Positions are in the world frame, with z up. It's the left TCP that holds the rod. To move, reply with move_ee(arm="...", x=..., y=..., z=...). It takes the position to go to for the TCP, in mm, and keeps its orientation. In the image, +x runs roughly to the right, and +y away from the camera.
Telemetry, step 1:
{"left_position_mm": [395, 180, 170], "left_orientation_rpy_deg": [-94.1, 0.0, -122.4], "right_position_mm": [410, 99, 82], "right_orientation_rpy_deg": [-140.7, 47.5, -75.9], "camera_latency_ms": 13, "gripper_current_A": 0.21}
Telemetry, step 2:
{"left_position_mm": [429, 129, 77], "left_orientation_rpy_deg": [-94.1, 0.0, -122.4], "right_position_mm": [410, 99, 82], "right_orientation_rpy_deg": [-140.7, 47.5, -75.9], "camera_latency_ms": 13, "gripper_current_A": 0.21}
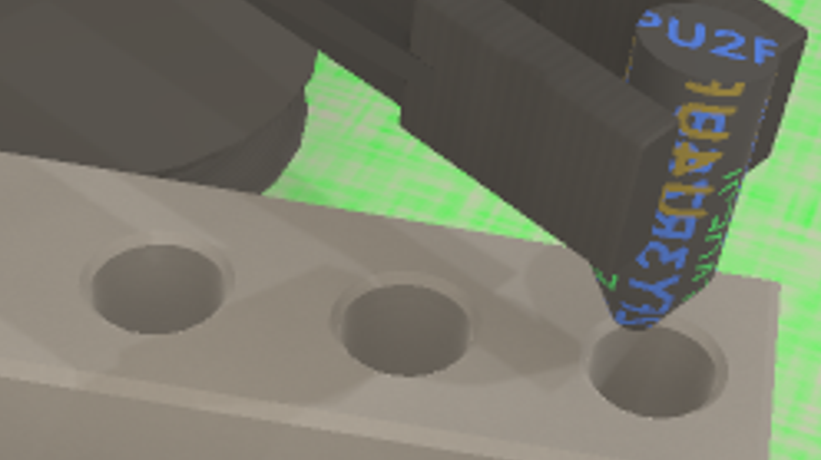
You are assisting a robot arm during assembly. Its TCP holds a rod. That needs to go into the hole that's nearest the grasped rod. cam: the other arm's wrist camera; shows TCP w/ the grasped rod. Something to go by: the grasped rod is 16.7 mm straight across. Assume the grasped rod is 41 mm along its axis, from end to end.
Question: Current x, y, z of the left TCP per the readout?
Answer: [429, 129, 77]

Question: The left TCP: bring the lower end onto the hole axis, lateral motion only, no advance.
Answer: move_ee(arm="left", x=433, y=129, z=77)
